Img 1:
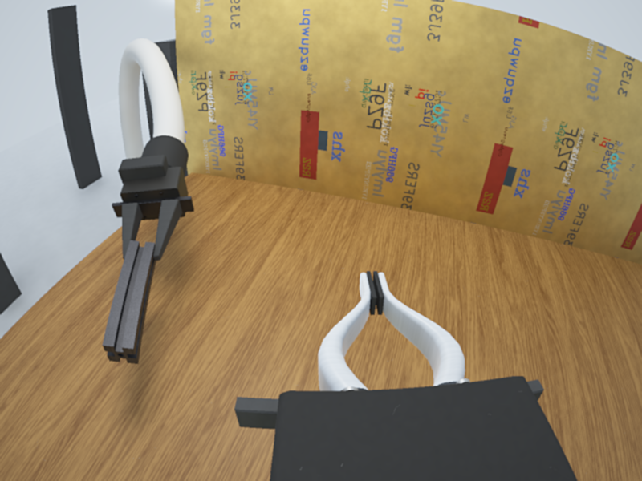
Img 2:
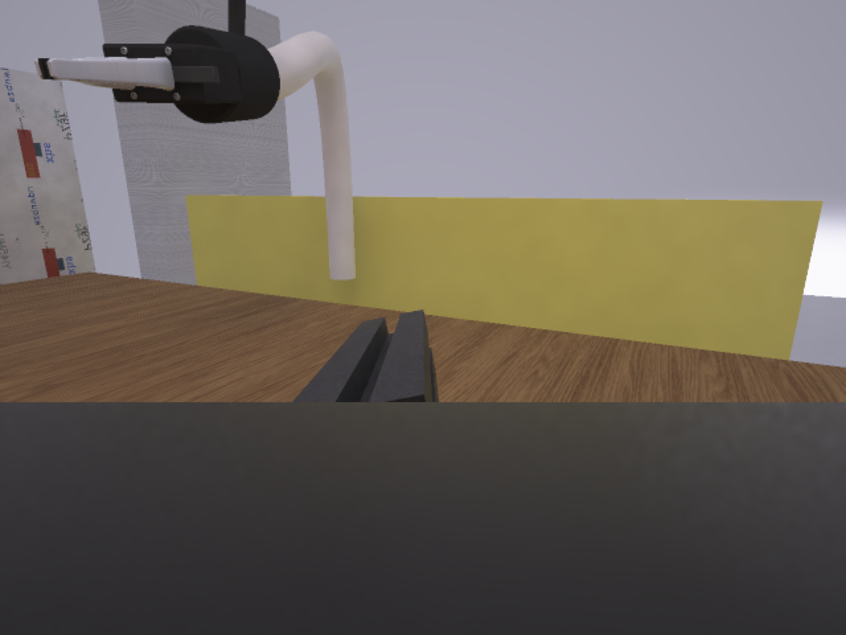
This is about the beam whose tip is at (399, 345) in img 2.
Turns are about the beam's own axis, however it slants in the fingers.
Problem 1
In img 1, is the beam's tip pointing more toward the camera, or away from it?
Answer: toward
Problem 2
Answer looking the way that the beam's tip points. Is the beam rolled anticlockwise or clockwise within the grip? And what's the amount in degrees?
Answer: anticlockwise, 11 degrees
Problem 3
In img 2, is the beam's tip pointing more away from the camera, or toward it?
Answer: away
